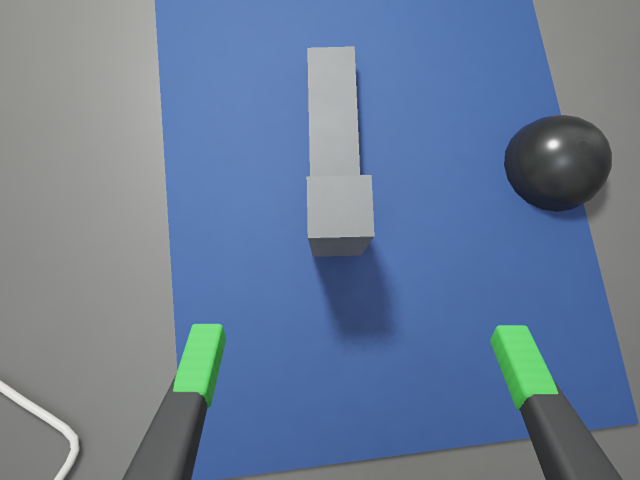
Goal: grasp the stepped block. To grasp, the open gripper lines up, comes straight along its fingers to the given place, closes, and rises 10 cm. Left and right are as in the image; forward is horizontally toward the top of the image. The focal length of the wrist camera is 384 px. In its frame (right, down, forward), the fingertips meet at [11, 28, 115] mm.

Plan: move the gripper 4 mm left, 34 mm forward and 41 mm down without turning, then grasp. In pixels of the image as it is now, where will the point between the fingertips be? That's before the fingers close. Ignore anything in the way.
[339, 243]

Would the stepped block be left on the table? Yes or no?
Yes

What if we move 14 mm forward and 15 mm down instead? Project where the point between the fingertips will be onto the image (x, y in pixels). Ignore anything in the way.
[353, 287]

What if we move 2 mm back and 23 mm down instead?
[352, 332]

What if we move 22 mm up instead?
[366, 338]

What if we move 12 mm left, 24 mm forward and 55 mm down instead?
[319, 269]

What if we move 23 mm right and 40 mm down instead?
[406, 325]

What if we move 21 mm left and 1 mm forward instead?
[286, 327]

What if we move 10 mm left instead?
[325, 332]

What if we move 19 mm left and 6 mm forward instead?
[296, 312]
